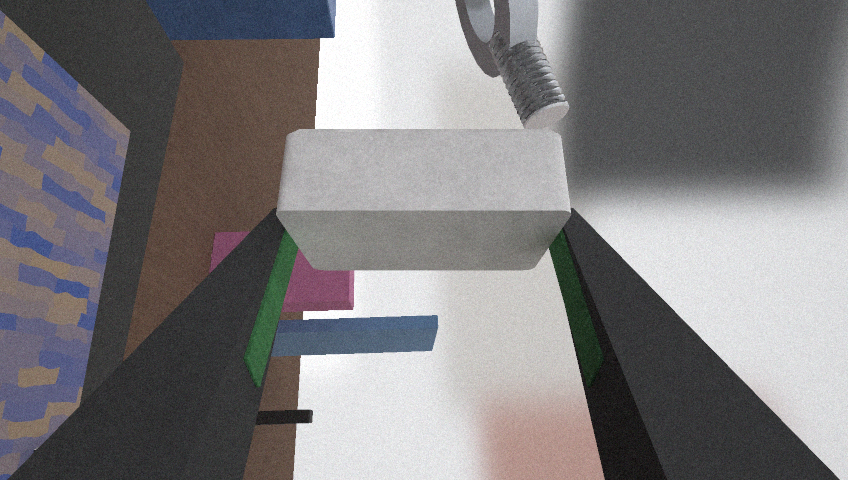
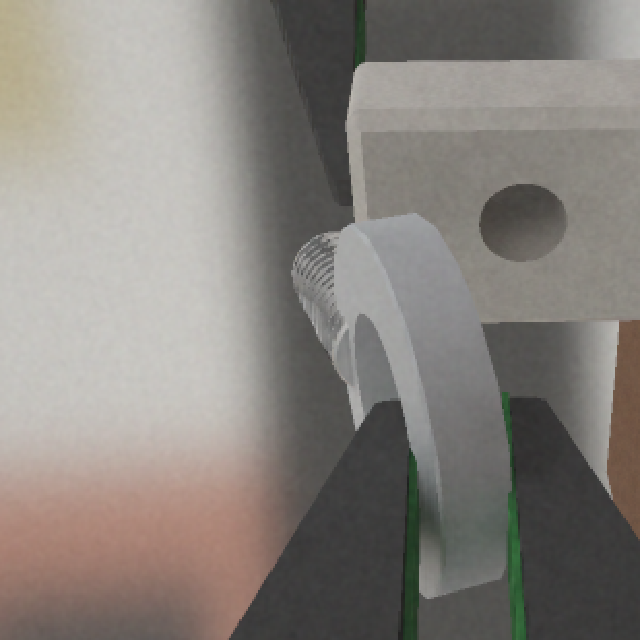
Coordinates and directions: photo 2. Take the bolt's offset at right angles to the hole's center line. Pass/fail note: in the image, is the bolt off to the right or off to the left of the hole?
Off to the left
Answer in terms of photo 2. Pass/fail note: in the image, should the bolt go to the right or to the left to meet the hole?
To the right
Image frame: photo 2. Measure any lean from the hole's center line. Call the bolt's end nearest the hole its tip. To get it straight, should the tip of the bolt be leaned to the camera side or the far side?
Lean it 8° to the camera side.
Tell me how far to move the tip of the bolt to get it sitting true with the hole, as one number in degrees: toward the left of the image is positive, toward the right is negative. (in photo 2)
-18°
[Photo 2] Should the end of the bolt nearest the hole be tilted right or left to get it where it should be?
right
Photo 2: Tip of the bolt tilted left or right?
Left
